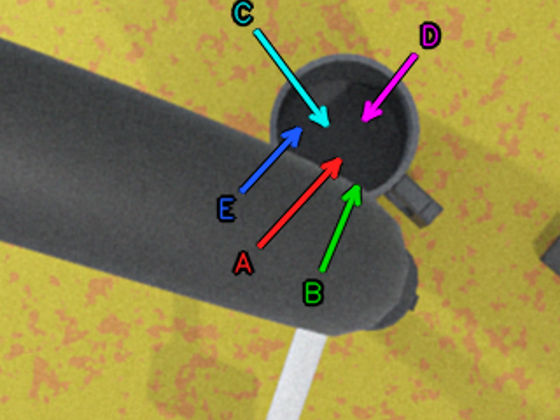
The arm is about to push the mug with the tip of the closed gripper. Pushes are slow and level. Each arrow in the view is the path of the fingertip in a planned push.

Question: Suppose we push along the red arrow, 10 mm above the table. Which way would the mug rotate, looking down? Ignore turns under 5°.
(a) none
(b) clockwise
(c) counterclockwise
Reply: a
